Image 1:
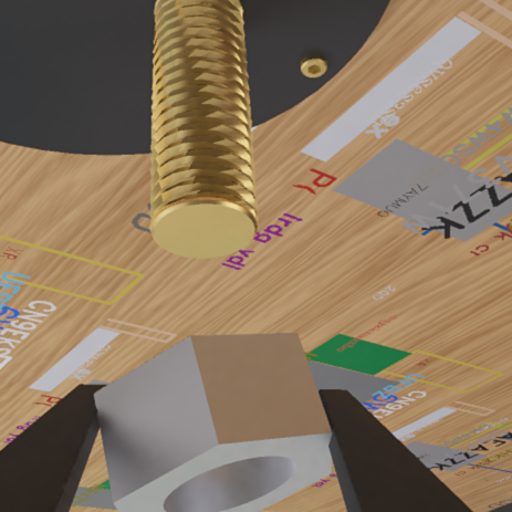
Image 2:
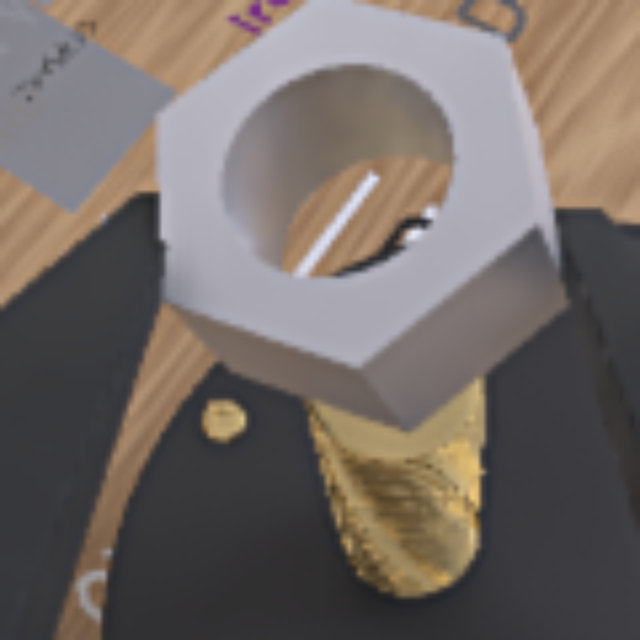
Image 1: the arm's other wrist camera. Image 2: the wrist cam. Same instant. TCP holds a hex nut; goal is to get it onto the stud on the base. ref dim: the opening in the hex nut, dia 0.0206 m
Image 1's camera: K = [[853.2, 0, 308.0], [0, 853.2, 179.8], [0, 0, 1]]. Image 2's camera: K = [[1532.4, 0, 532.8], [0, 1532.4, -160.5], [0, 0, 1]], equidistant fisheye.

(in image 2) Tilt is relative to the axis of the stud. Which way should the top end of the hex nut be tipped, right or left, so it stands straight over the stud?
It should be tipped right.
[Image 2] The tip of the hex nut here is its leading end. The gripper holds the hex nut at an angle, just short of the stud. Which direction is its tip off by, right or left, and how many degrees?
Right, 12 degrees
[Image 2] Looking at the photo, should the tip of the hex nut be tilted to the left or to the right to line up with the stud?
To the left.
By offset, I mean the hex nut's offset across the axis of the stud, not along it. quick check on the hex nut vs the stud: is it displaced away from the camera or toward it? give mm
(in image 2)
away from the camera, 1 mm
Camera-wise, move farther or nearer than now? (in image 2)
Nearer
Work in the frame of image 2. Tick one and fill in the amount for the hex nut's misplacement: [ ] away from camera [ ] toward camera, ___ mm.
Away from camera, 1 mm
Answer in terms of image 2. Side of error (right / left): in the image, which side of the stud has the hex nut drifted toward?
Right
